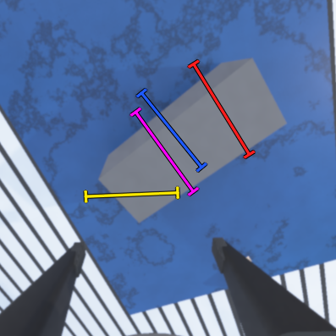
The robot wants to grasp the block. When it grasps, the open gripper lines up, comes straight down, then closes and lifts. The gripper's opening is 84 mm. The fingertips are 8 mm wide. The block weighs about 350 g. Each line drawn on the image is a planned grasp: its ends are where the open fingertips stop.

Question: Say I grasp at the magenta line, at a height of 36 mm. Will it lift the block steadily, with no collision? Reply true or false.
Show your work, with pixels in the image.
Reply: Open fingertips: (135, 112) and (193, 191)
Way in: clear.
The fingers overlap it by 27 mm from their tips.
Width at the pads: 48 mm
Once gripped, the pads press on it head-on.
Weight: about 350 g
Center of mass: (180, 142), 15 mm horizontally from the middle of where it's gripped
The pads can hold that.
Answer: true
